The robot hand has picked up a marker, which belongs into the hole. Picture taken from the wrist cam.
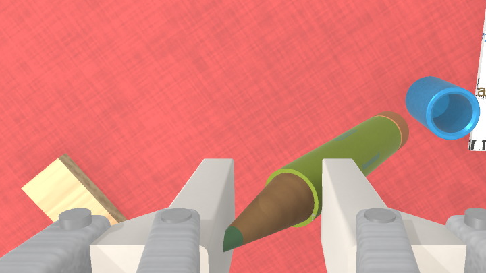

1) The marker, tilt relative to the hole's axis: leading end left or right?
Right

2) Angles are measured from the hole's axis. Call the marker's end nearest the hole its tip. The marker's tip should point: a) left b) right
a

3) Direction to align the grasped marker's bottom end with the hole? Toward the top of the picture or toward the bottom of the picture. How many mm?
Up, 3 mm

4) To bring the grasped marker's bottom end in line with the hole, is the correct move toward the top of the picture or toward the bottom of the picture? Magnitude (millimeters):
Up, 3 mm

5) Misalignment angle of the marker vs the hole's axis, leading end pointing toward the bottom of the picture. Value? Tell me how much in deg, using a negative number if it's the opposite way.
-1

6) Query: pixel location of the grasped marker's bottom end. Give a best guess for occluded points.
x=389, y=130

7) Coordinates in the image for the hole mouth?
x=453, y=114

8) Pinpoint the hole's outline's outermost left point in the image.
x=433, y=114

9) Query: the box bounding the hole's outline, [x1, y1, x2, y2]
[433, 94, 473, 133]

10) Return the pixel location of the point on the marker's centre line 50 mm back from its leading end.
x=329, y=171

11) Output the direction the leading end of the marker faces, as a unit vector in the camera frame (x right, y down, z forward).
[0.52, -0.20, 0.83]

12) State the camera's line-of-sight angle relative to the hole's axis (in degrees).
23 degrees

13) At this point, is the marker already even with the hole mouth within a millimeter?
No

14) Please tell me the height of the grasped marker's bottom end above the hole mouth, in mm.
12 mm

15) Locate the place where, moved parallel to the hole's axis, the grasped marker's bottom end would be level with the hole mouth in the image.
x=382, y=122
